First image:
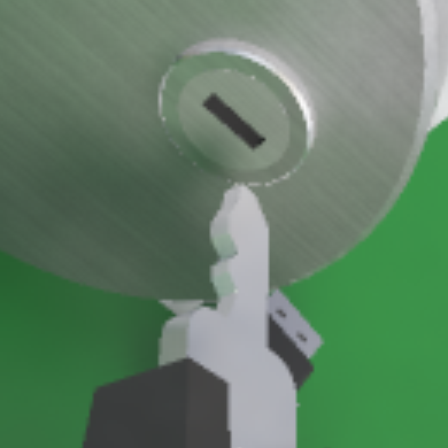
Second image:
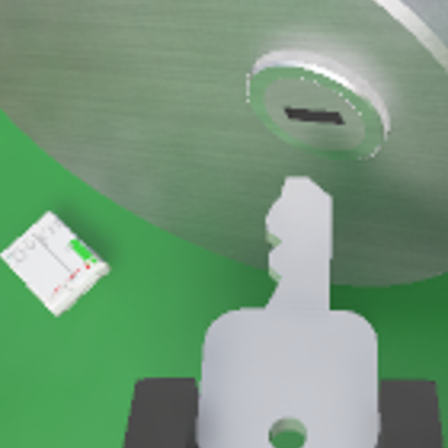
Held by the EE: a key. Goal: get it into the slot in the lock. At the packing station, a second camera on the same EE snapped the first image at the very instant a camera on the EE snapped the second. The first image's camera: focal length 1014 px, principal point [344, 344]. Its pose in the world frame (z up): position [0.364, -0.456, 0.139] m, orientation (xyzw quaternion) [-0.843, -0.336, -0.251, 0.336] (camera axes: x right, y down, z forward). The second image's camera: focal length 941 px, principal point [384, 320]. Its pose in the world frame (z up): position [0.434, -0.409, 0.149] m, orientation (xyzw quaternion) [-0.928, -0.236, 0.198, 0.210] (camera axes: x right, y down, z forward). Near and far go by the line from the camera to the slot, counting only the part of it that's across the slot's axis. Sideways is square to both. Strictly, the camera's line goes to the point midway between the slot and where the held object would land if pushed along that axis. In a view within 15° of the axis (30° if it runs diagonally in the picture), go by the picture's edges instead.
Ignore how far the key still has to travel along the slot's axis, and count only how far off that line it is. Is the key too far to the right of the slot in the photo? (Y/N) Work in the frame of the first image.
Y
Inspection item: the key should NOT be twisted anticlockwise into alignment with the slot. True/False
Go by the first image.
False
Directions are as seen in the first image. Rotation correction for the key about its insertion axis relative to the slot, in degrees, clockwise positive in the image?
-19
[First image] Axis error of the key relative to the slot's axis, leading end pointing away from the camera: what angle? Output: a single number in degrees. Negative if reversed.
-6
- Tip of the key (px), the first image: [240, 193]
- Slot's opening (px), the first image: [233, 121]
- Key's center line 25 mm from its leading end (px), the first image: [232, 390]
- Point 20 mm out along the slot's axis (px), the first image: [175, 223]
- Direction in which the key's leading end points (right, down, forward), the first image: [-0.02, -0.87, 0.50]
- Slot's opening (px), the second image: [314, 115]
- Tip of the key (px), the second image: [297, 183]
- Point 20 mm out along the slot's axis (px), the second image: [256, 241]
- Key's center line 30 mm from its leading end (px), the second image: [289, 407]
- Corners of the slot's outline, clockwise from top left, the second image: [282, 106], [339, 112], [345, 124], [289, 119]
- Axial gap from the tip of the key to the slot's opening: 12.8 mm
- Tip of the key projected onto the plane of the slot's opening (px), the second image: [333, 102]
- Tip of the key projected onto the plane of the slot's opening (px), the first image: [273, 130]
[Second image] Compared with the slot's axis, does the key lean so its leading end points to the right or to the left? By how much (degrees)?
Left, 17°
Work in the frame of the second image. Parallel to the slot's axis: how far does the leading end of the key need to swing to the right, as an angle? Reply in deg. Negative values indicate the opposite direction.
+17
